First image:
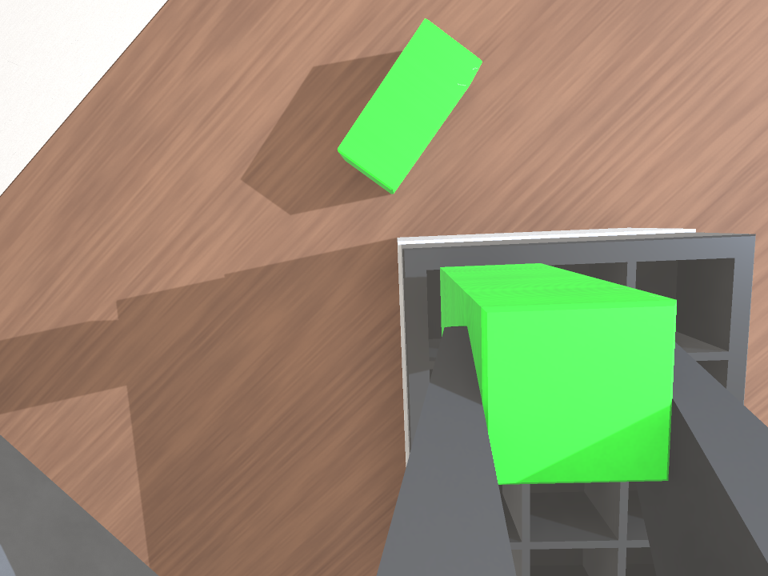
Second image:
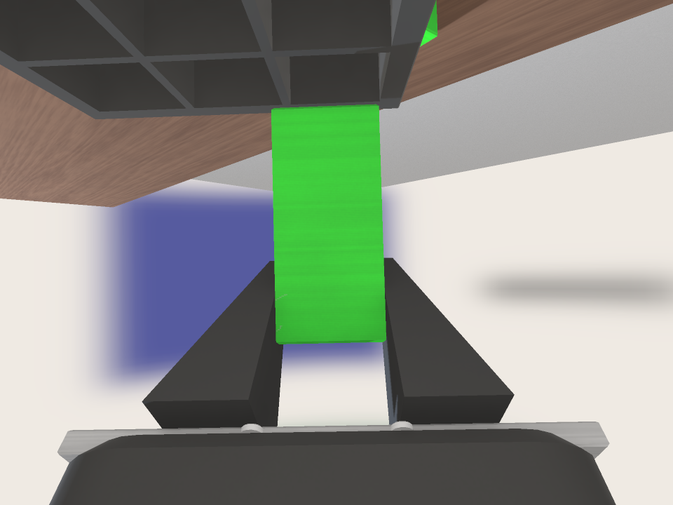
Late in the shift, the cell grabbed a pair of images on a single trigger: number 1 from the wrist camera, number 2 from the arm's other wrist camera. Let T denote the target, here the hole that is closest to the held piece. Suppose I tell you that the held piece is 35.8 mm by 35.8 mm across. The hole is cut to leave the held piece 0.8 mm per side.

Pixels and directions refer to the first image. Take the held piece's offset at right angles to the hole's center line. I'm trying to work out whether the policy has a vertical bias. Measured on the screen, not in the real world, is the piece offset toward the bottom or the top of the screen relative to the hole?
Top
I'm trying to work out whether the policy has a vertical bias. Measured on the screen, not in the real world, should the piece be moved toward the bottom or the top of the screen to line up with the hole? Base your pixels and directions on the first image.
Bottom
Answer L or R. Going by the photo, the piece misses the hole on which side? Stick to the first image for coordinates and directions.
R
